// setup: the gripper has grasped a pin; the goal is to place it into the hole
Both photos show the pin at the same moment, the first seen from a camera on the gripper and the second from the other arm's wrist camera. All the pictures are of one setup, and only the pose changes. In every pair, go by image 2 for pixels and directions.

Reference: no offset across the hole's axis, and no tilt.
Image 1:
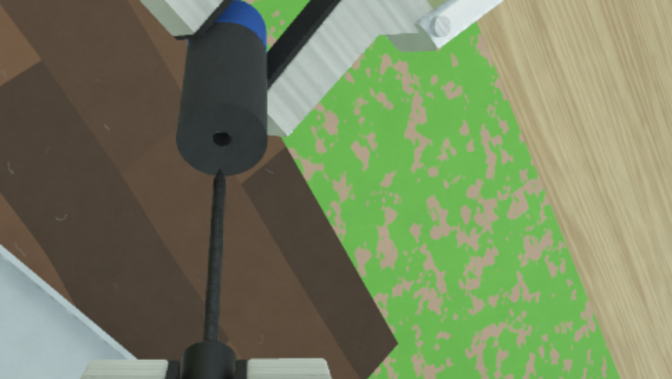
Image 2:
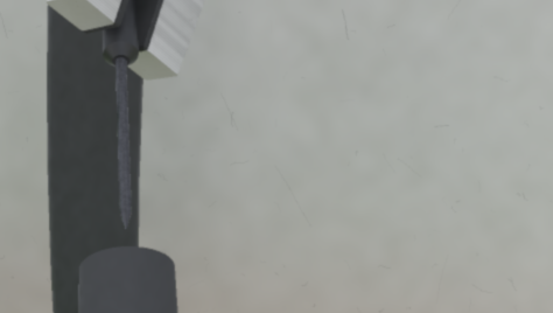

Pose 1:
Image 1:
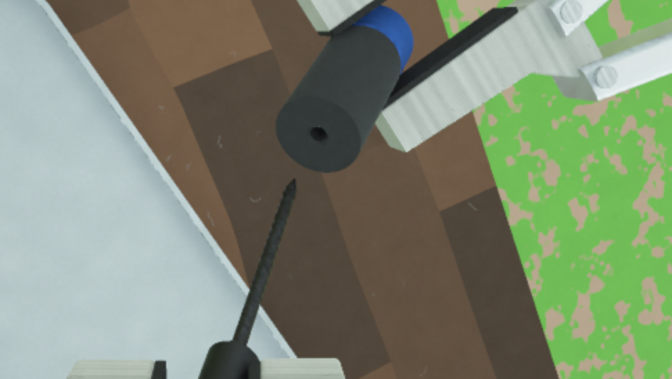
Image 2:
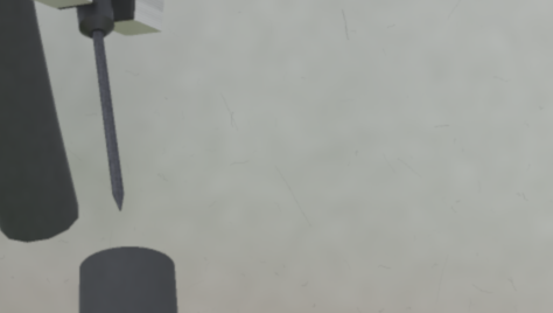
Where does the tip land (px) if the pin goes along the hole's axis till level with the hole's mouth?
(122, 271)
